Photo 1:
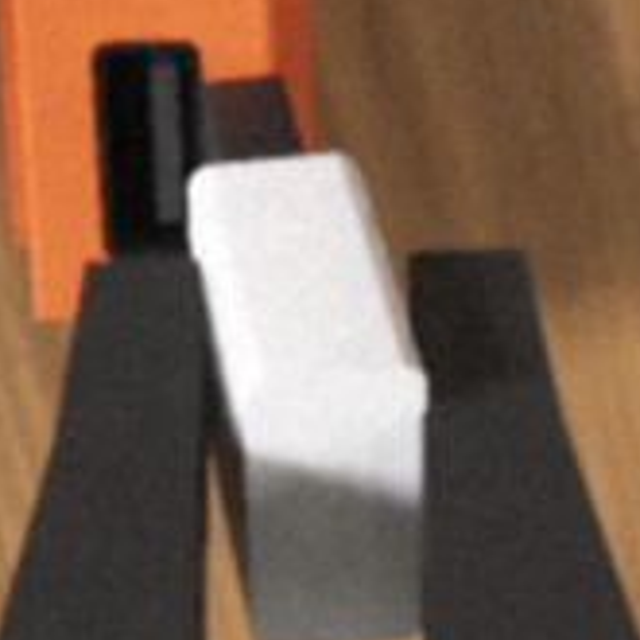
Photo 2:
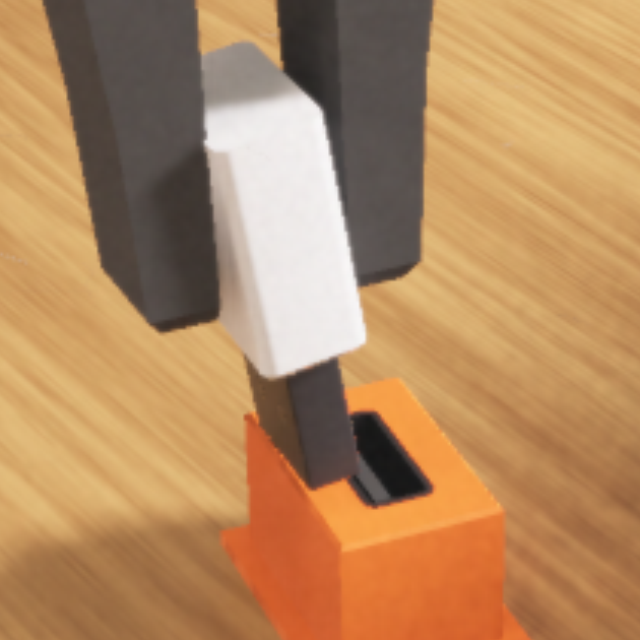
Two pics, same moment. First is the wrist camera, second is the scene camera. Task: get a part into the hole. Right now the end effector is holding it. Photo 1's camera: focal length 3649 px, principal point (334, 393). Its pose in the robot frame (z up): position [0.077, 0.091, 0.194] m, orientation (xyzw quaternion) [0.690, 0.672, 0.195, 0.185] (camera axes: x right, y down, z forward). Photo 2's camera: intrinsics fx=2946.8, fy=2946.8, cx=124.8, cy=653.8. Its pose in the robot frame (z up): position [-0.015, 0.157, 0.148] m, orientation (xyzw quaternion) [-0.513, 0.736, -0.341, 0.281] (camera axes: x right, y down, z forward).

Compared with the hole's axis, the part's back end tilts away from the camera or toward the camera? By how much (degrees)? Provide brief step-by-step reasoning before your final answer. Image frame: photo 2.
If it were straight, the part would be seen about 56° from end-on
It's seen about 57° from end-on
Its back end leans 57 - 56 = 1° away from the camera, so its tip points toward the camera
Answer: 1° away

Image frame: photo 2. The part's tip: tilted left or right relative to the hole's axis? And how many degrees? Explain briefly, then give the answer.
Tip at (309, 449)
30 mm back along its center line: (237, 116)
If it were straight, that would be at (298, 111)
The difference has a component of 61.6 px left
At about 13.51 px/mm, that's 61.6 / 13.51 = 4.6 mm
Its back end leans asin(4.6 / 30) = 9° that way, so its tip points right
Answer: 9° right

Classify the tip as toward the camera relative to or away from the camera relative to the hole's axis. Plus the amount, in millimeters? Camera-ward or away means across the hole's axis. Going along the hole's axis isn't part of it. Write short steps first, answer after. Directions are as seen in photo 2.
Photo 2: tip at (309, 449), hole at (370, 457)
Photo 1: tip at (244, 170), hole at (150, 151)
Let g be the gap along the axis, d the offset away from photo 2's camera, and s the offset to the right in photo 2
s ≈ -4.9 mm
In photo 2 it looks 0.8 mm out along the axis: 0.83 g + 0.56 d + 0.01 s = 0.8
In photo 1 it looks 0.7 mm out along the axis: 0.46 g + 0.85 d - 0.24 s = 0.7
Solving: g = 2.2 mm, d = -1.8 mm
Answer: 1.8 mm toward

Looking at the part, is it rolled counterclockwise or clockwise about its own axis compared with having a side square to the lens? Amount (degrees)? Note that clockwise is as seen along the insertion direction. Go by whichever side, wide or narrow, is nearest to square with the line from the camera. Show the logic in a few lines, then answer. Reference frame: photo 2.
Across its tip, its midline runs from (283, 459) to (335, 440)
Square to the camera, that would run from (282, 455) to (337, 443)
So it's rolled about 15° counterclockwise
Answer: 15° counterclockwise

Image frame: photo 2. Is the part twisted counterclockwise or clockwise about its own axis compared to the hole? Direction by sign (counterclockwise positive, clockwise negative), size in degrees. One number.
0

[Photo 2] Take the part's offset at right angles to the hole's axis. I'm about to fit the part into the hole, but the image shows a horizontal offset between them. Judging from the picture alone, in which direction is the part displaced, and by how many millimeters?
Left, 4.9 mm.

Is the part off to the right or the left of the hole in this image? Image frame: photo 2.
The left

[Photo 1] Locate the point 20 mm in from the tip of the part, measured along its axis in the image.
(299, 376)

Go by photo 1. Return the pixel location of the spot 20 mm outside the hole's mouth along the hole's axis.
(141, 335)

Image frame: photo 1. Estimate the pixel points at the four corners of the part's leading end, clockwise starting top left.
(199, 78), (282, 70), (287, 258), (207, 266)

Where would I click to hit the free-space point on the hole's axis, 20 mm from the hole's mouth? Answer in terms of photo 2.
(367, 241)

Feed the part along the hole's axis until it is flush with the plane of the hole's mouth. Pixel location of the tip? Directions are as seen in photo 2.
(310, 471)

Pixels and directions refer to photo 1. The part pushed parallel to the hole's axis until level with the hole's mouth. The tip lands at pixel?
(244, 152)

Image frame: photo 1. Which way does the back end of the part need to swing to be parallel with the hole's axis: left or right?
left

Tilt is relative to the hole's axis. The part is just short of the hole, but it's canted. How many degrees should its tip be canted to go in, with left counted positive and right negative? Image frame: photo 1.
-8°

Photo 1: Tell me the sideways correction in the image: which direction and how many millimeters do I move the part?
Left, 5.2 mm

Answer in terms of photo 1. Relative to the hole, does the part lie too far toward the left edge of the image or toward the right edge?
It lies too far toward the right edge.
